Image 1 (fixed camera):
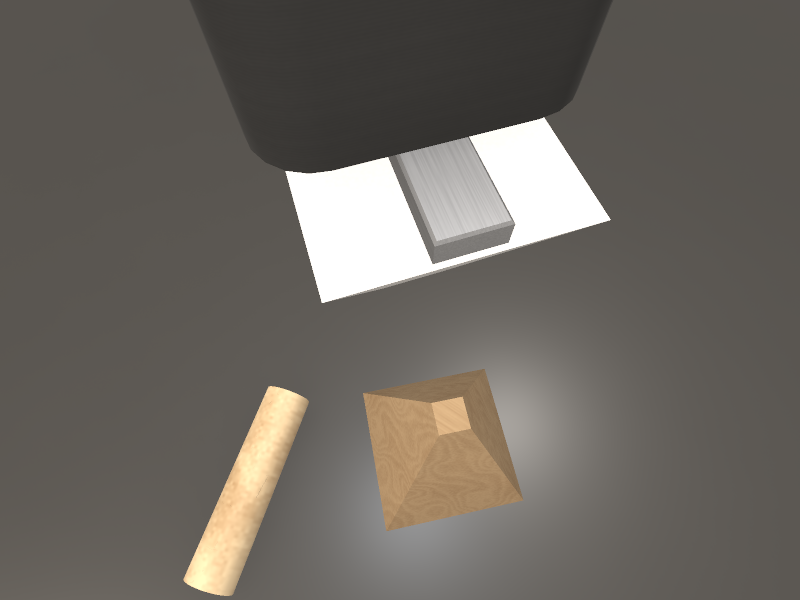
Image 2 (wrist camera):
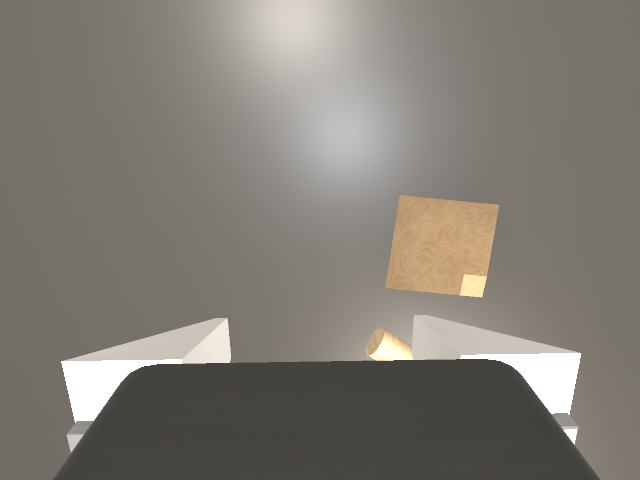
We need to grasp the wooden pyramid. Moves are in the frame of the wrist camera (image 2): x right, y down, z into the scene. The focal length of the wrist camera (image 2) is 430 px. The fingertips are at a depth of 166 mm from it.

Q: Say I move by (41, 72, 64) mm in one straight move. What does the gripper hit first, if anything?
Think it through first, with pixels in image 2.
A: Path of the gripper's tip: (321, 336) to (397, 443)
Height above the table: 94 mm to 56 mm
Nothing is in the way.
Answer: Nothing
